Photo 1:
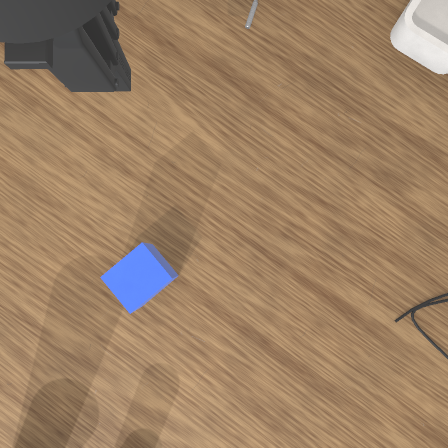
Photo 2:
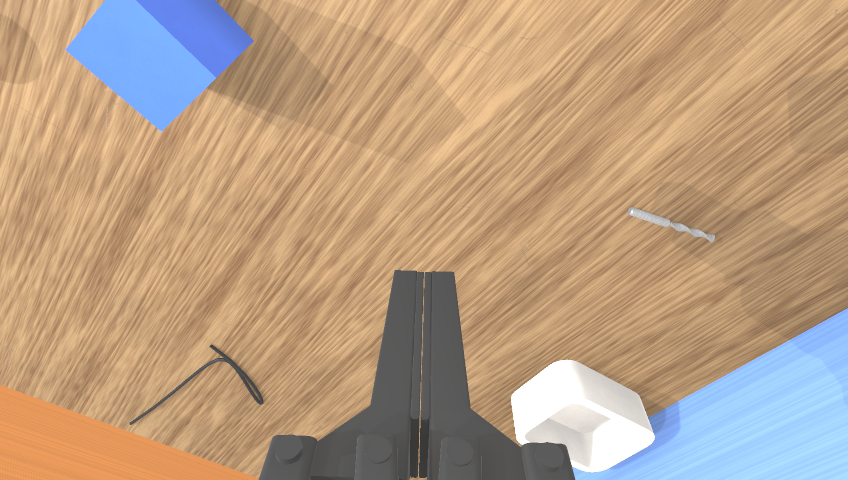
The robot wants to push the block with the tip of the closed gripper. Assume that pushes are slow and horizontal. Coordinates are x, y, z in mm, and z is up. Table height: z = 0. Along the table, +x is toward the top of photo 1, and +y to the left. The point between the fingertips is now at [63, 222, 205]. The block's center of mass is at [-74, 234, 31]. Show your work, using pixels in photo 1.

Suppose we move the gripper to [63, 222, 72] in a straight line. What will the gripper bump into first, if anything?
Path of the gripper's tip: [114, 80] to [148, 135]
Height above the table: 205 mm to 72 mm
Nothing is in the way.
Answer: Nothing
